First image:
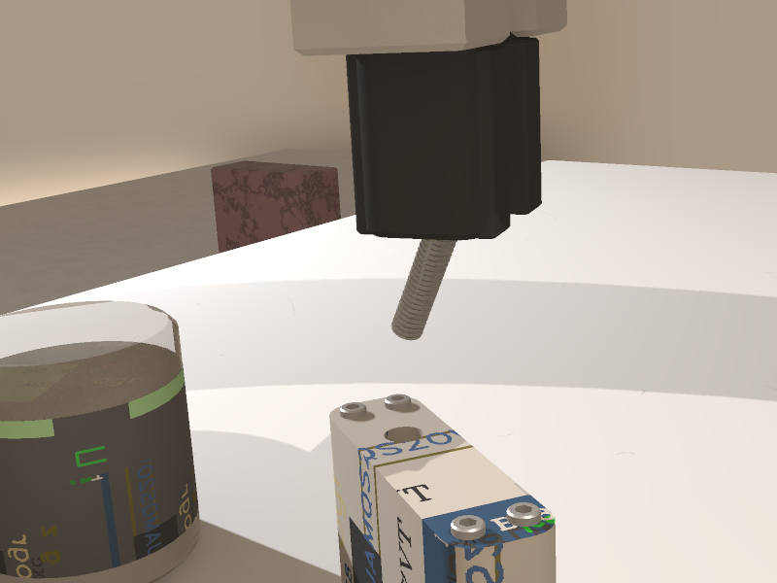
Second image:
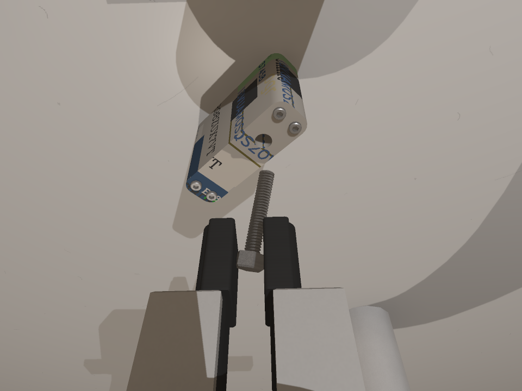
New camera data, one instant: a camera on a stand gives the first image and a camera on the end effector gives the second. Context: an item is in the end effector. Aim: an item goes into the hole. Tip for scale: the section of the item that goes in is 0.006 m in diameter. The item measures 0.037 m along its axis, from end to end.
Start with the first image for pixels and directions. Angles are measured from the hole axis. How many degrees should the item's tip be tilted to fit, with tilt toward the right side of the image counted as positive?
18°

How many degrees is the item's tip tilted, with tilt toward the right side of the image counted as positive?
-18°

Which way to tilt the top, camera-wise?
Away from the camera.

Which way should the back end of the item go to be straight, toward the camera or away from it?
Away from the camera, by 21°.

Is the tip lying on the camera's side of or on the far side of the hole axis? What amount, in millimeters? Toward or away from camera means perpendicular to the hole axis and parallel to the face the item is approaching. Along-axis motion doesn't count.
0.6 mm to the far side
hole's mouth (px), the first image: [403, 434]
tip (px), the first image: [406, 330]
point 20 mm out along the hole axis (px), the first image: [398, 330]
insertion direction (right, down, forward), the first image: [0.05, 0.96, 0.26]
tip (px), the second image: [267, 173]
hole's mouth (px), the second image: [263, 141]
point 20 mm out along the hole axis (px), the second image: [264, 171]
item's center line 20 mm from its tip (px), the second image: [257, 222]
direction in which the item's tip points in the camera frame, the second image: [0.18, -0.92, 0.36]
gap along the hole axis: 19.8 mm
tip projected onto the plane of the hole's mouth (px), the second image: [266, 143]
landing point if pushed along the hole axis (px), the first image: [411, 432]
